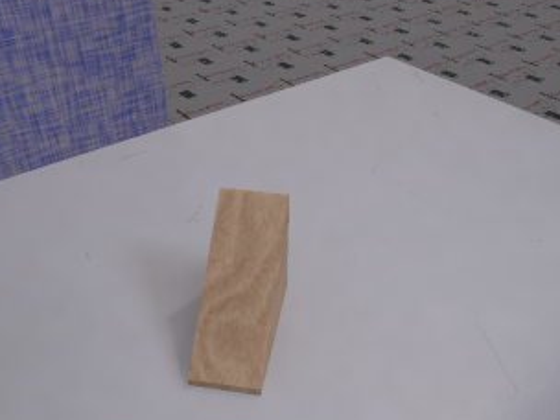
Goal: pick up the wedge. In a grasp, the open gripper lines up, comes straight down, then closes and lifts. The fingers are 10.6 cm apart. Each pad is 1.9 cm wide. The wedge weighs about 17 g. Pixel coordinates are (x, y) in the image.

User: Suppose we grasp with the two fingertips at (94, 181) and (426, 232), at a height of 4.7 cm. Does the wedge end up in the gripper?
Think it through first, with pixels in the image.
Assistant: Way in: clear.
Between the pads: nothing. They close 0.9 cm short of it.
Answer: No.
